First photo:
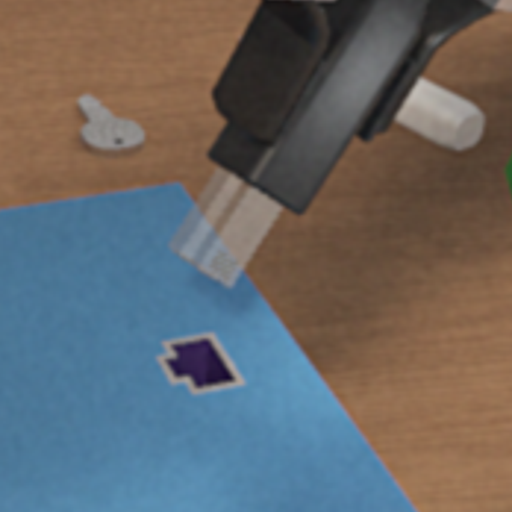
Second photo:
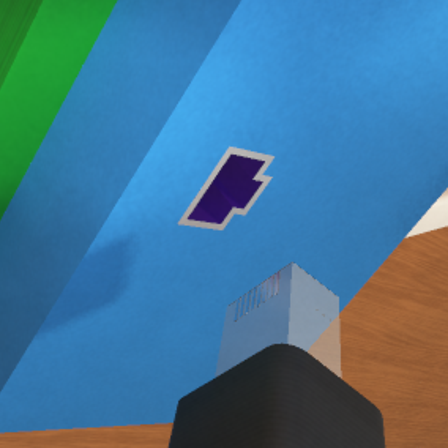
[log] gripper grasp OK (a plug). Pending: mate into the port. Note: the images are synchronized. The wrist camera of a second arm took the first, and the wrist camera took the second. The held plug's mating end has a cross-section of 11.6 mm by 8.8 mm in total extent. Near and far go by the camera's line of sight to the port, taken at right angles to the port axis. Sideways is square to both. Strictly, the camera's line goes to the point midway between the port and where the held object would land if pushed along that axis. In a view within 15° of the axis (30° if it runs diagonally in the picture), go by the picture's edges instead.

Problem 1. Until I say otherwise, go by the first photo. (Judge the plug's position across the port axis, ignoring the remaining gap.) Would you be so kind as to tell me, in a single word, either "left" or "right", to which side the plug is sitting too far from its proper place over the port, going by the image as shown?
left
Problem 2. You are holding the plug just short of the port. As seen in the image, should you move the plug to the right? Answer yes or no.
Yes
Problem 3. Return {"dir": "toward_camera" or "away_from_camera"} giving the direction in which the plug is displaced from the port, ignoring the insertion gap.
{"dir": "away_from_camera"}
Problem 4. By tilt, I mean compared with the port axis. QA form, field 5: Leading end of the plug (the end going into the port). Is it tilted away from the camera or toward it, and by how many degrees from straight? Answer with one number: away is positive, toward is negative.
-30°
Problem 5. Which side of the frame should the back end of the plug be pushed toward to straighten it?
Left
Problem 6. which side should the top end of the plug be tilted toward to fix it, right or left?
left
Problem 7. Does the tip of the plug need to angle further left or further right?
Further right
